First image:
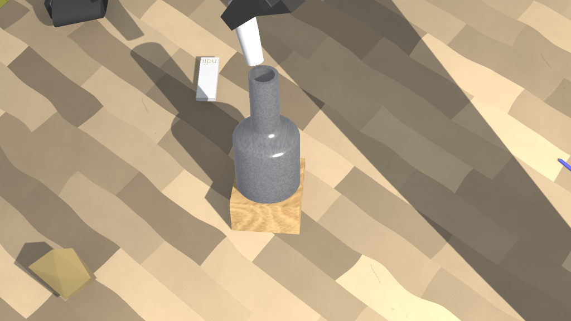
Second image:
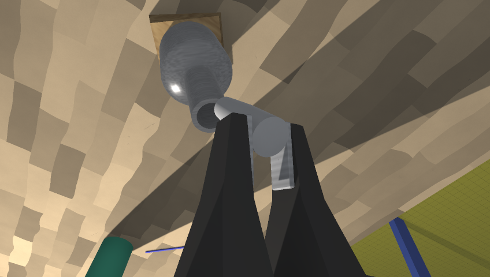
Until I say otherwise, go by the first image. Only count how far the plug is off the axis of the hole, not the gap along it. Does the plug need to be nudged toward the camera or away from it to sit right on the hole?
Toward it
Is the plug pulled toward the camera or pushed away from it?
pushed
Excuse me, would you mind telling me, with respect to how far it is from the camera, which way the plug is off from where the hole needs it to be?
Too far from the camera
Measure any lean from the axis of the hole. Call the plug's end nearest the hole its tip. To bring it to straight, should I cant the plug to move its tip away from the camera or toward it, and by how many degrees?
Tip away from the camera, 13.7°
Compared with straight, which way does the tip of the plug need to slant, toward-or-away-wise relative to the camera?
Away from the camera
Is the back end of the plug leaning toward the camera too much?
No
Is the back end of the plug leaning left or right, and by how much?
Left, 10.3°
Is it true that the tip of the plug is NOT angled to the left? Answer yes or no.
yes
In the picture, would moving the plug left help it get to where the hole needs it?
No
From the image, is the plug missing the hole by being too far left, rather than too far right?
Yes
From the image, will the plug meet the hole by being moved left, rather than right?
No
